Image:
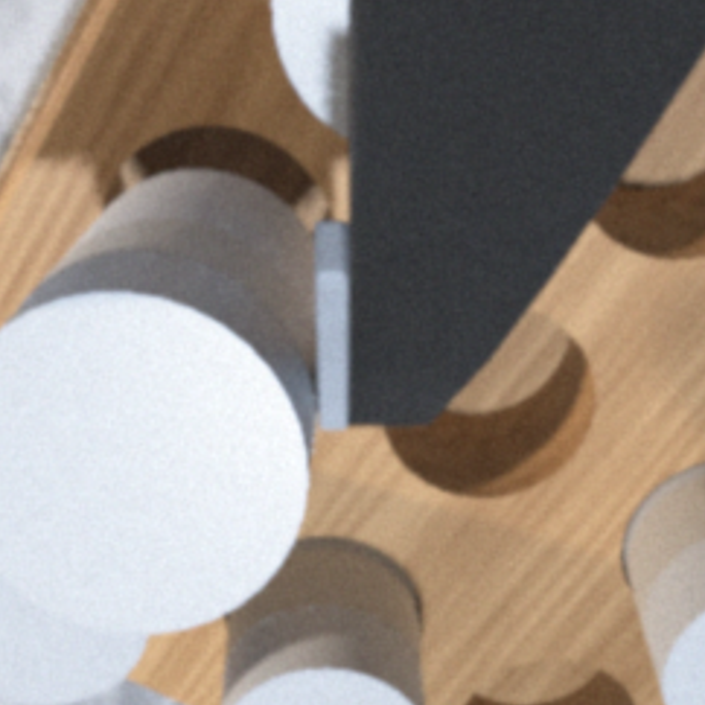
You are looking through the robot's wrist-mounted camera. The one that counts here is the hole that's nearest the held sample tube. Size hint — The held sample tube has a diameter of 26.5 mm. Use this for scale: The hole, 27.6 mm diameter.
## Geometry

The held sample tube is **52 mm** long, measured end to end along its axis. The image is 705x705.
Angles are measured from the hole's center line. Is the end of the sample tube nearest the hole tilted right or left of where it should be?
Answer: right

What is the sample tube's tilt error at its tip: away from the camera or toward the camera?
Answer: The tip is off by 10° away from the camera.

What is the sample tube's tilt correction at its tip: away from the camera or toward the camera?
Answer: The tip needs 10° toward the camera.

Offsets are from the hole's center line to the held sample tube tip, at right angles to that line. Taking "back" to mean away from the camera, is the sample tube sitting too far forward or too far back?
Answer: too far forward

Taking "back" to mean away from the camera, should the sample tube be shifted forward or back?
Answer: back

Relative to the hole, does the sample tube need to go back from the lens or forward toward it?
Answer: Back from the lens, 3.3 mm.
